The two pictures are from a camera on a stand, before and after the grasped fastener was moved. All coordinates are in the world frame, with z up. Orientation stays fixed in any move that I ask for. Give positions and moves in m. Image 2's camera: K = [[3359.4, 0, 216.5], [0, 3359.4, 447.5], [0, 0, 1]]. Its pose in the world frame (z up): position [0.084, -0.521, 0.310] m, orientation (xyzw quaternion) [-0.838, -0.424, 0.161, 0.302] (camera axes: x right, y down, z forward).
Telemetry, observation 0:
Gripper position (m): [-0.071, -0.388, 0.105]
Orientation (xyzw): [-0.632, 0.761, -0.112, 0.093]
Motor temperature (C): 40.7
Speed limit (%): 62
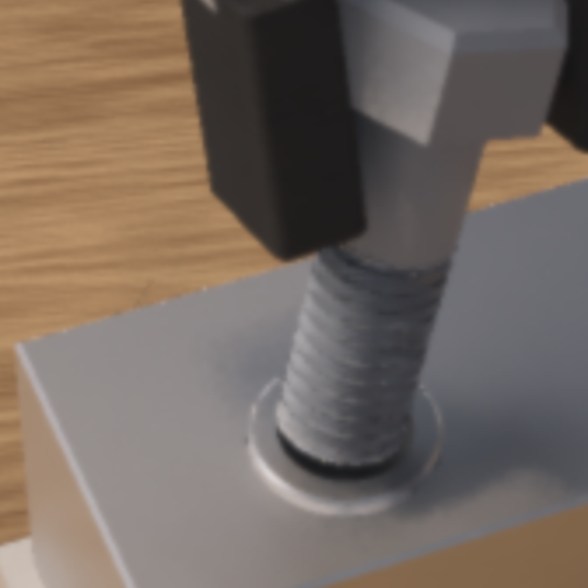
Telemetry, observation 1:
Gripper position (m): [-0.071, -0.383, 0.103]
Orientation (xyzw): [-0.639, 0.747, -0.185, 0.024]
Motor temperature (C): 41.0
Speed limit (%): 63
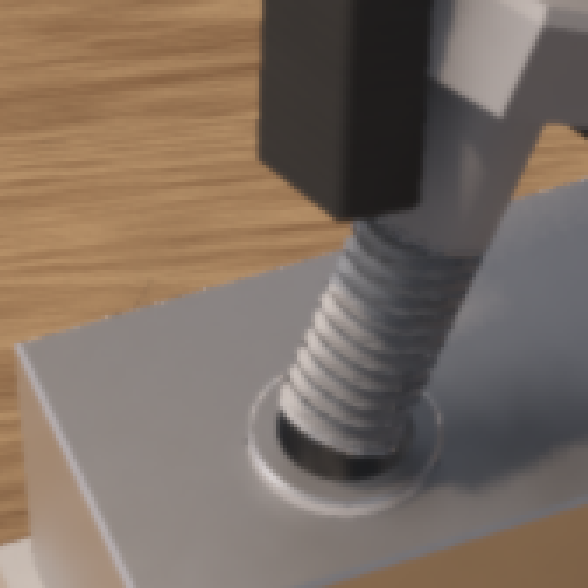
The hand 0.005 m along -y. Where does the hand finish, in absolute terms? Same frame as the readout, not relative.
[-0.071, -0.388, 0.103]
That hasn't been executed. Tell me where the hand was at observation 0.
[-0.071, -0.388, 0.105]
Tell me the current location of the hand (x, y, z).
[-0.071, -0.383, 0.103]
